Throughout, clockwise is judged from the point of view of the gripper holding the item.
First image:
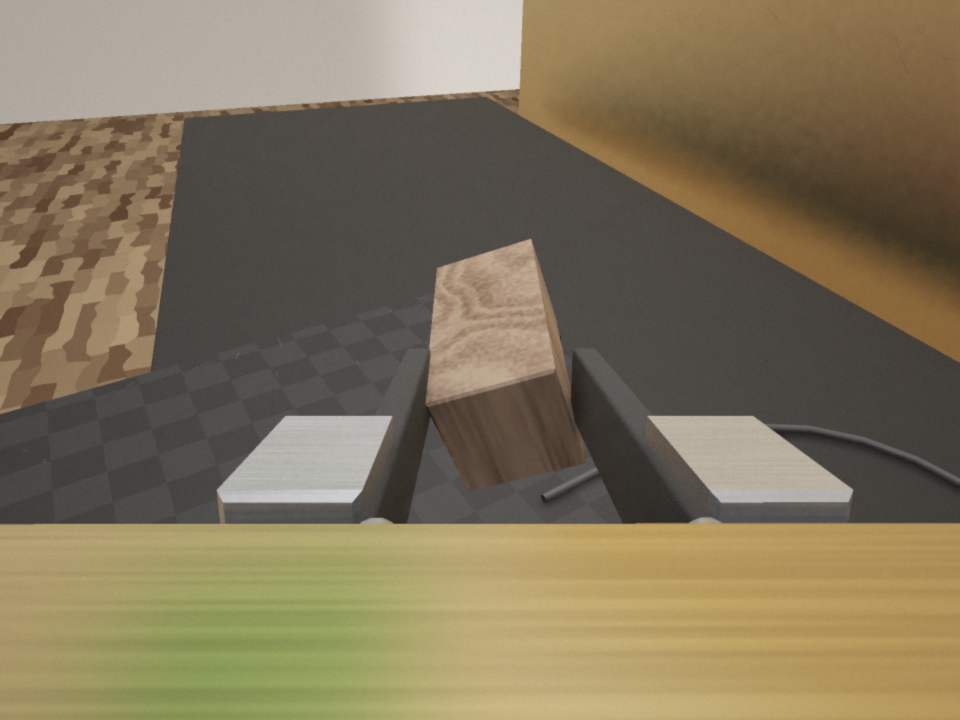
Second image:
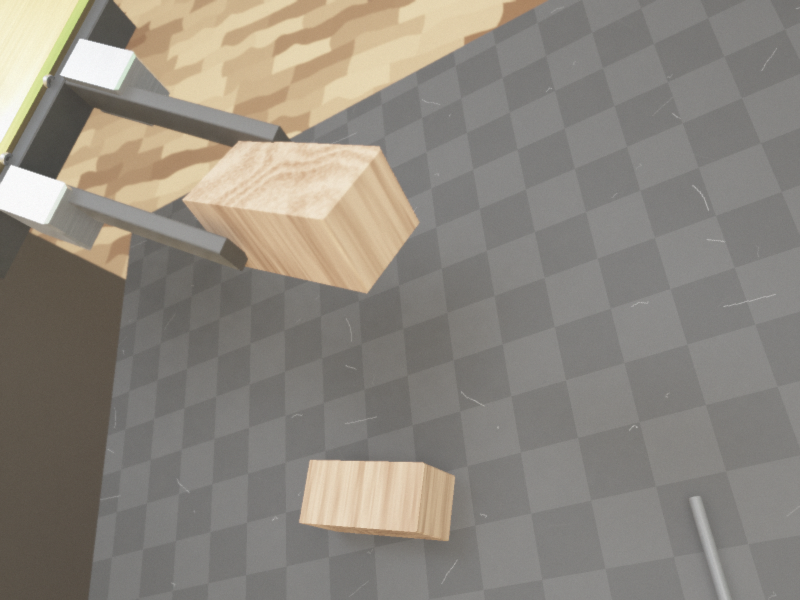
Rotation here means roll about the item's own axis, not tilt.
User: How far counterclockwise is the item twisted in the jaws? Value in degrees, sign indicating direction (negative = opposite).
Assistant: 18.8
